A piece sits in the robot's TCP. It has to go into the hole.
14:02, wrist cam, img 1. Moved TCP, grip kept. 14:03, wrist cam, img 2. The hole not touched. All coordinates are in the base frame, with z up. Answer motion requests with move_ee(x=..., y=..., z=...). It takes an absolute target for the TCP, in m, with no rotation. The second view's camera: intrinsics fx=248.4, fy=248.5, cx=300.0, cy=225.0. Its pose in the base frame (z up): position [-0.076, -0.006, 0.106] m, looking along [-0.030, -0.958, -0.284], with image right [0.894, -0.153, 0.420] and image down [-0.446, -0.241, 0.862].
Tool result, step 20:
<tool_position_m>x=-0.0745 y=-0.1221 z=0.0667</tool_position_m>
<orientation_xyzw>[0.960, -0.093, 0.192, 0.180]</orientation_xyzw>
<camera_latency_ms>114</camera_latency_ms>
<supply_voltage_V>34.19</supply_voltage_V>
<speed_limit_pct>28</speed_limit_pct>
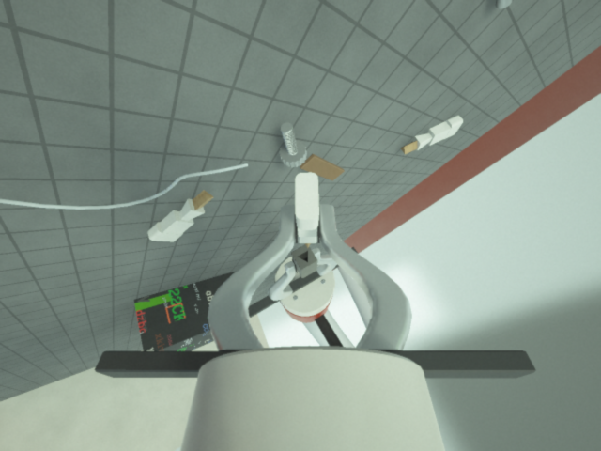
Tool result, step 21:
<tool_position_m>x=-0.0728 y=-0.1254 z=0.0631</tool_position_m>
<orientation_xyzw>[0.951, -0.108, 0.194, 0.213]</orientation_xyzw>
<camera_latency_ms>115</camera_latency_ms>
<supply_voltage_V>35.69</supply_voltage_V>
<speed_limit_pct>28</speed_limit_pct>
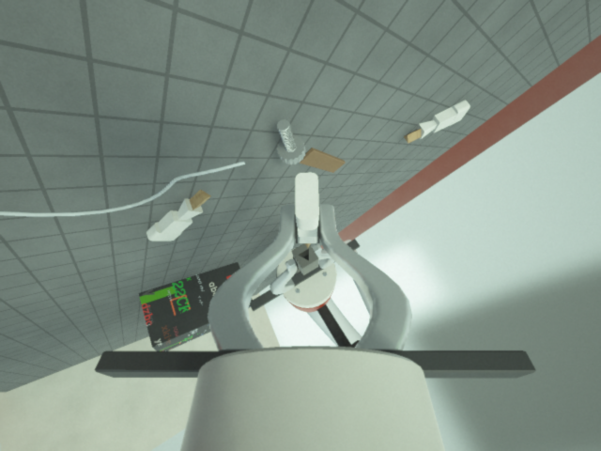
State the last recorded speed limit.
28%
